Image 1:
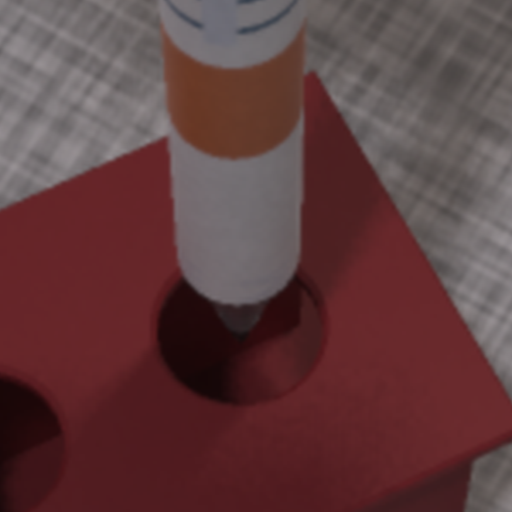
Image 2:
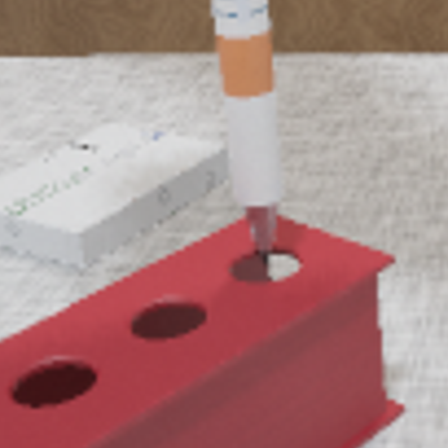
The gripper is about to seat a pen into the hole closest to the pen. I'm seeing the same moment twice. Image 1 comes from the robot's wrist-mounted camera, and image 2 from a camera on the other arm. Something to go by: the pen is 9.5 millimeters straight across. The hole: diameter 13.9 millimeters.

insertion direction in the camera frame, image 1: [0.00, 0.31, 0.95]
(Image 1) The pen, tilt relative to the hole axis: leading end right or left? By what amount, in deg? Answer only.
0°
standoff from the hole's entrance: 0.2 mm
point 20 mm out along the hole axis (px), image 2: x=254, y=170
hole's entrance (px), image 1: x=239, y=325
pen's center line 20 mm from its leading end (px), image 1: x=237, y=220
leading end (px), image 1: x=240, y=337
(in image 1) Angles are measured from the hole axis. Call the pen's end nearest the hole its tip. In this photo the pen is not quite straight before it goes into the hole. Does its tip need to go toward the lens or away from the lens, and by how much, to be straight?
Toward the lens, 2°
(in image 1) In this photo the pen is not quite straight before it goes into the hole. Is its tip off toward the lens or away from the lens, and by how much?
Away from the lens, 2°
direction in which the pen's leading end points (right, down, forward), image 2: [0.04, 0.92, 0.38]
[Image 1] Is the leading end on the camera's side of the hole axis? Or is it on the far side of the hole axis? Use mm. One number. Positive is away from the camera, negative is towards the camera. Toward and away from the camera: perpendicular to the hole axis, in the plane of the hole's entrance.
-1.2
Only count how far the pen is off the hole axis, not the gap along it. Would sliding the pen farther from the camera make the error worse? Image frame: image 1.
No
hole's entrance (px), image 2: x=264, y=263
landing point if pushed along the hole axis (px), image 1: x=240, y=338
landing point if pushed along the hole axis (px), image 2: x=266, y=266
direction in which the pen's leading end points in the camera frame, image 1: [0.00, 0.27, 0.96]
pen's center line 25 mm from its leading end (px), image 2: x=254, y=149
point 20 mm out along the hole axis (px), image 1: x=236, y=199
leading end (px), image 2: x=266, y=265
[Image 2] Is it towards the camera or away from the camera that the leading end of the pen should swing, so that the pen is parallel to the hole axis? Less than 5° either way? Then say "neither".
neither
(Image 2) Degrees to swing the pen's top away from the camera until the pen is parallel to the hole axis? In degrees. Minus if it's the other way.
2
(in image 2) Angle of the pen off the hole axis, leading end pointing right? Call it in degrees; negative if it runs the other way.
-1
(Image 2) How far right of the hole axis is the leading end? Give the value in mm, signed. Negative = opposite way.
0.4
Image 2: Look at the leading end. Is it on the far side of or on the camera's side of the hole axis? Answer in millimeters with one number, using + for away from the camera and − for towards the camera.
-1.1
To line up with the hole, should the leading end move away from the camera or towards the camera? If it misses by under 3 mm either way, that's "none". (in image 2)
none
